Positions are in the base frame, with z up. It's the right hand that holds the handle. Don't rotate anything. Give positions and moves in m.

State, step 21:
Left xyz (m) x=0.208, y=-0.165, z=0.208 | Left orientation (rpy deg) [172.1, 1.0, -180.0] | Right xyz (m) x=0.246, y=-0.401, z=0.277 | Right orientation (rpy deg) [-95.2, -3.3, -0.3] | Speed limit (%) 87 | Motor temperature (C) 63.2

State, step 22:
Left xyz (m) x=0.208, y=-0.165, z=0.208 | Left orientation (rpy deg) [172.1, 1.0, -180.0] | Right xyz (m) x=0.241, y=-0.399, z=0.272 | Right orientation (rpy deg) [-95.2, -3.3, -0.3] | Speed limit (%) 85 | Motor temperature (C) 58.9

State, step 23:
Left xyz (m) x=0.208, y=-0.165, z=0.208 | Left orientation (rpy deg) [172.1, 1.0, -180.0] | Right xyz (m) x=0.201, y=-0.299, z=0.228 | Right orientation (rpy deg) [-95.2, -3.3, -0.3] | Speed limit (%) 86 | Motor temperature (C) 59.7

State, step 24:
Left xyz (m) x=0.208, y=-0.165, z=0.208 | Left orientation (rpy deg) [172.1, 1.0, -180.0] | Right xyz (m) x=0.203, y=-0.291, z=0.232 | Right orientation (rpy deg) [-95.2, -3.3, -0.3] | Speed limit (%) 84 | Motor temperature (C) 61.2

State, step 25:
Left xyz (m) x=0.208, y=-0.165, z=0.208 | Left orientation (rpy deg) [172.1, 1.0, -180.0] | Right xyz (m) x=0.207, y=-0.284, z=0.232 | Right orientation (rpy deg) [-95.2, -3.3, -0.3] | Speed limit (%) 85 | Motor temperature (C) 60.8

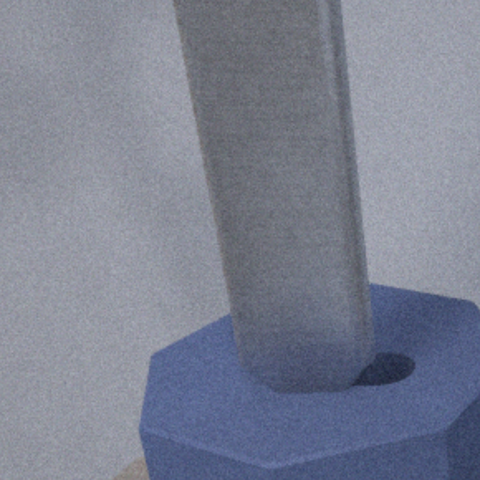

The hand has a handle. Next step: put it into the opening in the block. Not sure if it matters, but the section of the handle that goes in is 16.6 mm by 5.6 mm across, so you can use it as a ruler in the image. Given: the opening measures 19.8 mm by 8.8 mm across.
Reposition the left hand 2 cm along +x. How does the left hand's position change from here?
x=0.020, y=0.000, z=0.000
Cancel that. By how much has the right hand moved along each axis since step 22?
x=-0.034, y=0.115, z=-0.040
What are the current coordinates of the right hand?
x=0.207, y=-0.284, z=0.232
